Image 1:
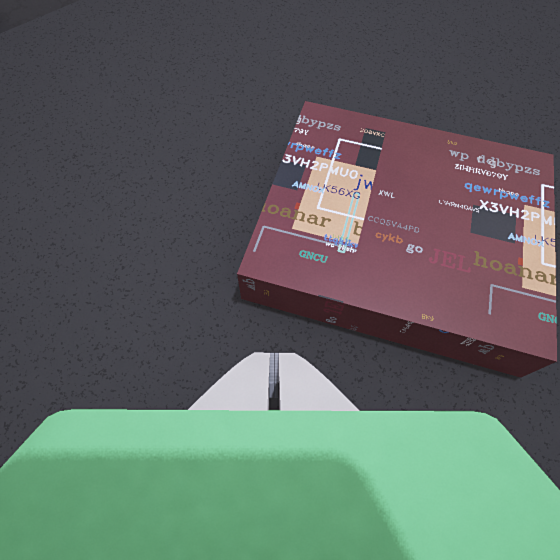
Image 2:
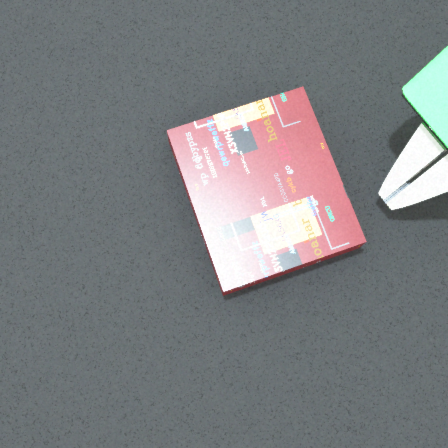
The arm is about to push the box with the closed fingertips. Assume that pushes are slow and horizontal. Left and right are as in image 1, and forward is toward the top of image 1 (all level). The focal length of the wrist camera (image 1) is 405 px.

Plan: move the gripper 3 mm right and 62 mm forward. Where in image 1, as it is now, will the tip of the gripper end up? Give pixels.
(281, 223)

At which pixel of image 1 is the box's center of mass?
(401, 224)

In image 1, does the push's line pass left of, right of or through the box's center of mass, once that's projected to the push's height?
Left of it

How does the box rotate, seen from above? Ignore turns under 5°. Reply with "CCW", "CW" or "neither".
CW

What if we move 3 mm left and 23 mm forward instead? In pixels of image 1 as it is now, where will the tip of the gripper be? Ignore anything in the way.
(267, 304)

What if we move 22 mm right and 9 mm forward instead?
(332, 337)

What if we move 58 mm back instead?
(273, 541)

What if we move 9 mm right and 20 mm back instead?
(299, 413)

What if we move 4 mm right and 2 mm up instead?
(285, 358)

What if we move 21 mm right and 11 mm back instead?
(332, 389)
